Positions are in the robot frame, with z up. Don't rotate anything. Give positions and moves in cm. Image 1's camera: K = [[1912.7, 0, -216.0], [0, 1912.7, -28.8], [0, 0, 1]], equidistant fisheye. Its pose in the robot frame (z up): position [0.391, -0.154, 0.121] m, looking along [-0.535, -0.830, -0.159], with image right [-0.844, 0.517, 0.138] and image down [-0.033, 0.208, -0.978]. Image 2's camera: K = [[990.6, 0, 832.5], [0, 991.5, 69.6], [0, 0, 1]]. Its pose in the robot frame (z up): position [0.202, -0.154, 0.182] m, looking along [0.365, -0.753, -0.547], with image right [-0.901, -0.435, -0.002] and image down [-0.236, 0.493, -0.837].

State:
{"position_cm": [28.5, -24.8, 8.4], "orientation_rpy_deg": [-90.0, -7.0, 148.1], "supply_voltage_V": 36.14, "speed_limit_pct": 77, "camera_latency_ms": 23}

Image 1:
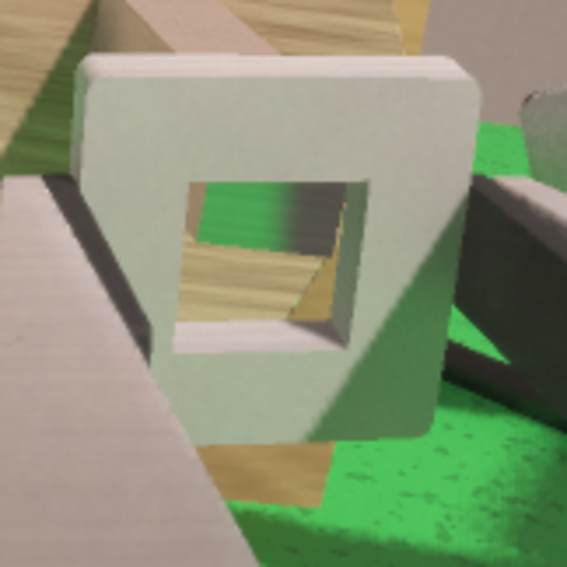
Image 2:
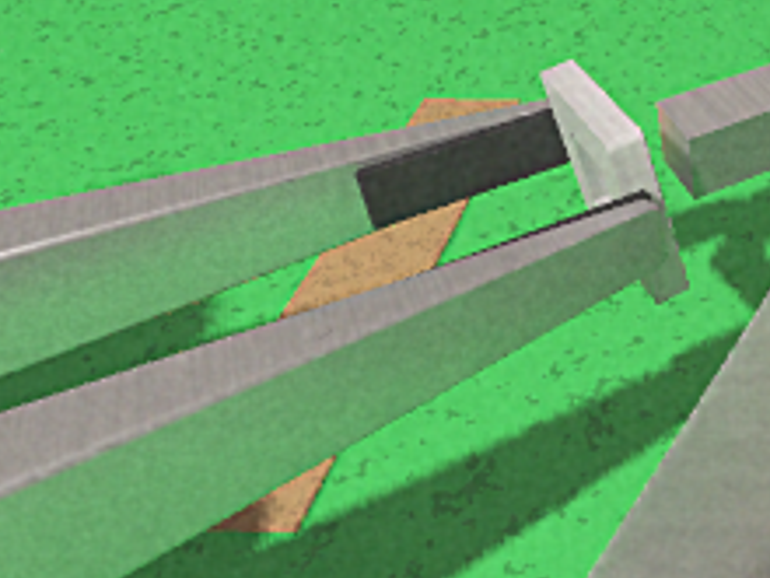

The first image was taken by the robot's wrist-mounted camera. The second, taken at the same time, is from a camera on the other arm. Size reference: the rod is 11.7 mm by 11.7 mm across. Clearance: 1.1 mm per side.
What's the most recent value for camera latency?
23 ms

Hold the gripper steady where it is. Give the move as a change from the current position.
[0.0, 0.0, 0.0]
